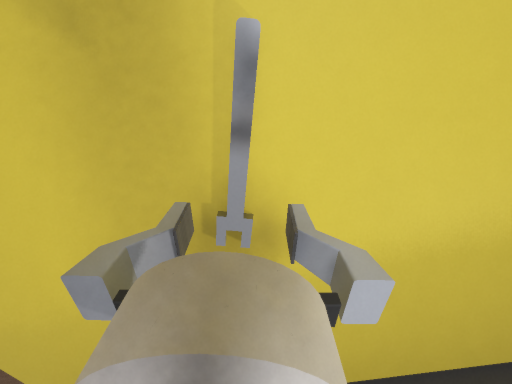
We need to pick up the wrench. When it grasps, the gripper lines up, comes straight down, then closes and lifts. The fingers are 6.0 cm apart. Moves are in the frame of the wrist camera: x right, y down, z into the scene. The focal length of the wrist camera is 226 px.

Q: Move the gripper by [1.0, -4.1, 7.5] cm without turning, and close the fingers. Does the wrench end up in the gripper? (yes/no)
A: yes
